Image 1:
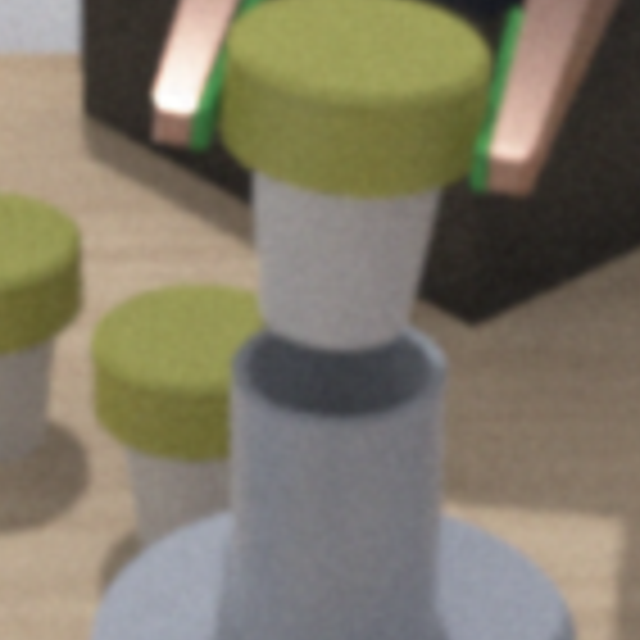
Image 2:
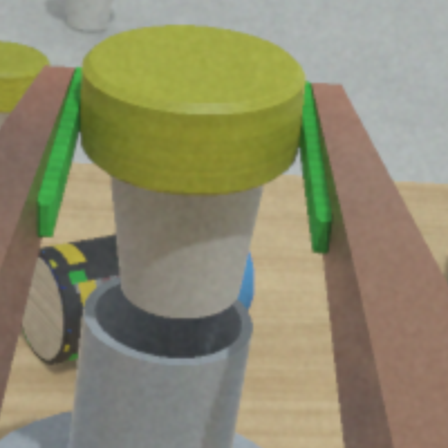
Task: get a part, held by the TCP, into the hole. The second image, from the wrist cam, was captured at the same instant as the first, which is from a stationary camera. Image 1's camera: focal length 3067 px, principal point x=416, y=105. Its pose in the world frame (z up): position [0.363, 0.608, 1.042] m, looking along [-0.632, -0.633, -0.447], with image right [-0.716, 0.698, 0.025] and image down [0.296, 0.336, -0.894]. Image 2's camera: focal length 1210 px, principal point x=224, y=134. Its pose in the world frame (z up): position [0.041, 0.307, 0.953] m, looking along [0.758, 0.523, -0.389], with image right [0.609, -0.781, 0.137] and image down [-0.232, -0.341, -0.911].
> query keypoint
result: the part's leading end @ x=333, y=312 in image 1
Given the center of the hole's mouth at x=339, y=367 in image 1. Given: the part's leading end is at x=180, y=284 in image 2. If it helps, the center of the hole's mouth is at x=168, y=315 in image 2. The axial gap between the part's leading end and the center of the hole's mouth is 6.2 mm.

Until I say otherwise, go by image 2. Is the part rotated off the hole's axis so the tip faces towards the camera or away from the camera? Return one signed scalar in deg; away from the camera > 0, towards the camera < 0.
2

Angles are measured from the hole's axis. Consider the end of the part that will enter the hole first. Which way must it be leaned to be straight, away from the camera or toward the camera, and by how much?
Toward the camera, 2°

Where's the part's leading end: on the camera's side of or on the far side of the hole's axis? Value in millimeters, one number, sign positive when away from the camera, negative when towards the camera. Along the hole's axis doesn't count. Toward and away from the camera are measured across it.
-2

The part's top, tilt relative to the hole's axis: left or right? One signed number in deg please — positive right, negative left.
-4
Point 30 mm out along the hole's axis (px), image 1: x=343, y=129
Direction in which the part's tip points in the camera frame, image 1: [-0.10, 0.90, 0.42]
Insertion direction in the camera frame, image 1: [-0.03, 0.89, 0.45]
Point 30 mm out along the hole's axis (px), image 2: x=195, y=122
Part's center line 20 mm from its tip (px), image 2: x=188, y=155
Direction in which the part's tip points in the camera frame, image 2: [-0.07, 0.90, 0.42]
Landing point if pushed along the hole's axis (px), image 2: x=175, y=322
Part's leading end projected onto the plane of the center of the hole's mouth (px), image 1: x=332, y=359
